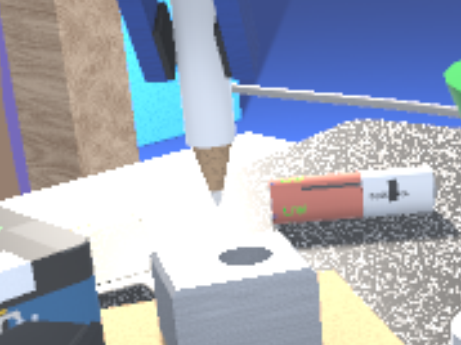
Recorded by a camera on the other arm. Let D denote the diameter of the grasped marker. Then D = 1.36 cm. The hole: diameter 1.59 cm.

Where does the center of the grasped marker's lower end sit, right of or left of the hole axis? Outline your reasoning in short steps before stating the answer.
Leading end at x=217, y=204, hole at x=245, y=255
Gap along the axis ≈ 15.7 mm
Pushed straight in, it lands at x=223, y=257
Its miss has a component of 22.1 px left
Scale that way ≈ 3.52 px/mm
Offset = 22.1 / 3.52 = 6.3 mm
Answer: Left
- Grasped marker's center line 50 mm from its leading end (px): x=198, y=21
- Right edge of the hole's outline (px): x=272, y=253
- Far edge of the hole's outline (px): x=244, y=246
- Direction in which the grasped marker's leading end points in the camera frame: [0.06, 0.91, 0.41]
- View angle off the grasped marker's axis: 72°
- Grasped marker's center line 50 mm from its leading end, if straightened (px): x=198, y=21
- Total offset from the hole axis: 6.3 mm
